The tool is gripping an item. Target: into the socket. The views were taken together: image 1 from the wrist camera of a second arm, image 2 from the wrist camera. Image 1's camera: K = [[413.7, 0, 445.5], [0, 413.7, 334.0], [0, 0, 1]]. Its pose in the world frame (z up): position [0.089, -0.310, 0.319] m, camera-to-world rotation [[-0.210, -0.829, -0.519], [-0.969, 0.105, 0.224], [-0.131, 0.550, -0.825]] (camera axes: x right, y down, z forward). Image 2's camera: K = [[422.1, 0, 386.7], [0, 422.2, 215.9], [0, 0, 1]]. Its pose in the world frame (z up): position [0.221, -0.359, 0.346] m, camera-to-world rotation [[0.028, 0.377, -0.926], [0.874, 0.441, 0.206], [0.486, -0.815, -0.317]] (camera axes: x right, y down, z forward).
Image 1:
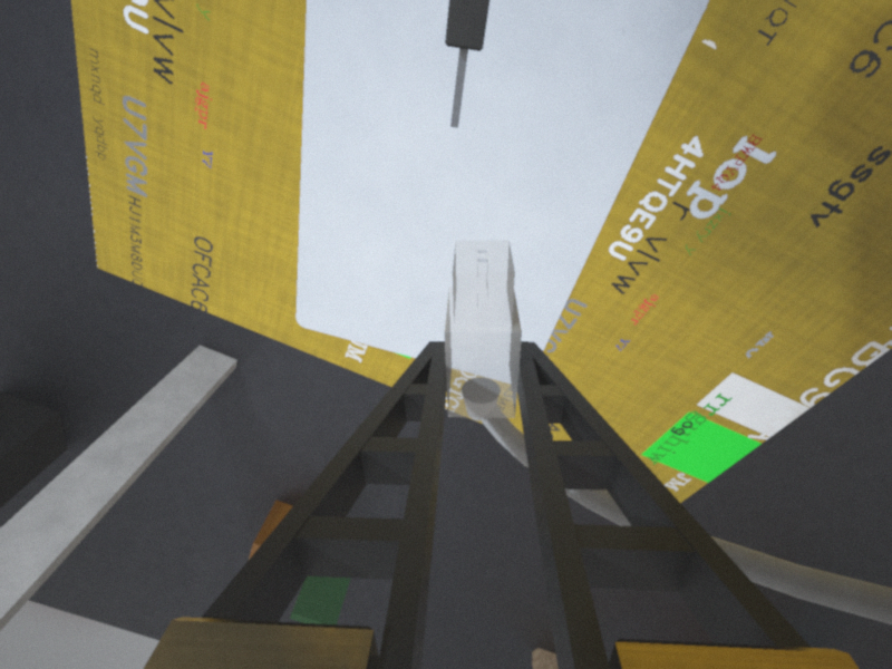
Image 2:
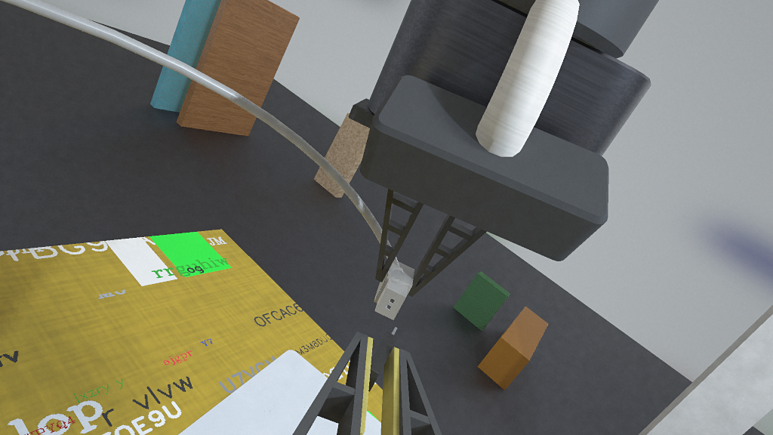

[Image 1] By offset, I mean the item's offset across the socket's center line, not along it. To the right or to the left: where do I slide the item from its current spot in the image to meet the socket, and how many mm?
To the right, 4.1 mm
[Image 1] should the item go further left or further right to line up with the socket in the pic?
further right
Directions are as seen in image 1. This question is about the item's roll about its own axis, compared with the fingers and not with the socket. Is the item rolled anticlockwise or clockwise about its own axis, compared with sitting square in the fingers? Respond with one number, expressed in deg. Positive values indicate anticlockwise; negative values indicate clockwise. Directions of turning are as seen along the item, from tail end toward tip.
0
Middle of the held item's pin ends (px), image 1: (454, 124)
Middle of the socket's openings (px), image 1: (482, 254)
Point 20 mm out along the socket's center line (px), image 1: (484, 116)
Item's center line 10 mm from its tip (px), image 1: (465, 35)
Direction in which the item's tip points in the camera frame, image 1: [-0.12, 0.81, 0.58]
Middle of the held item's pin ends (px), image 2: (393, 331)
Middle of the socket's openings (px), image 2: (390, 304)
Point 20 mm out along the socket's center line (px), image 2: (384, 328)
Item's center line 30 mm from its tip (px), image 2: (372, 372)
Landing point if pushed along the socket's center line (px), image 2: (398, 308)
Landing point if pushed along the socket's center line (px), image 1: (457, 255)
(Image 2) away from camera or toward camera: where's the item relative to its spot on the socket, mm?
away from camera, 1.0 mm
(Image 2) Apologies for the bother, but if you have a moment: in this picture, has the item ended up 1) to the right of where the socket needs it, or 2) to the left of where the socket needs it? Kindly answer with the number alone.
1
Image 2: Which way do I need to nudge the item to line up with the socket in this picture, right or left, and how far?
Left, 4.0 mm
